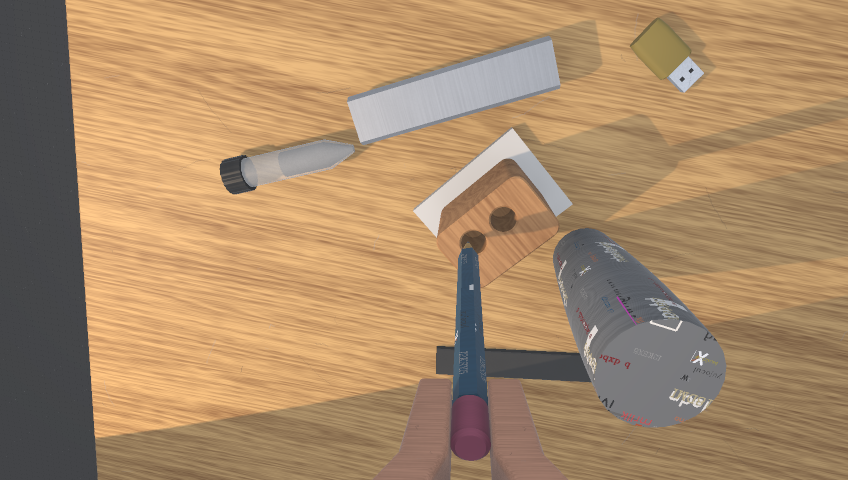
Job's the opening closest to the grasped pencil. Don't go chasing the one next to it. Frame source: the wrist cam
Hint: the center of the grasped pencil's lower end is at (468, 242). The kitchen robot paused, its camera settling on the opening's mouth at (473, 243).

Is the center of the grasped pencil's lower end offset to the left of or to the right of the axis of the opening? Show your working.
Leading end at (468, 242), opening at (473, 243)
Gap along the axis ≈ 3.5 mm
Pushed straight in, it lands at (468, 239)
Its miss has a component of 5.7 px to the left
Scale that way ≈ 2.21 px/mm
Offset = 5.7 / 2.21 = 2.6 mm
=> left
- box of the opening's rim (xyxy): [461, 231, 486, 255]
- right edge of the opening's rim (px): (486, 242)
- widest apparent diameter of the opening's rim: 25 px
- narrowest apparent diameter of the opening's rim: 24 px
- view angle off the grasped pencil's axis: 19°
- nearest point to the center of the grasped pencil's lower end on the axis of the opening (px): (473, 245)
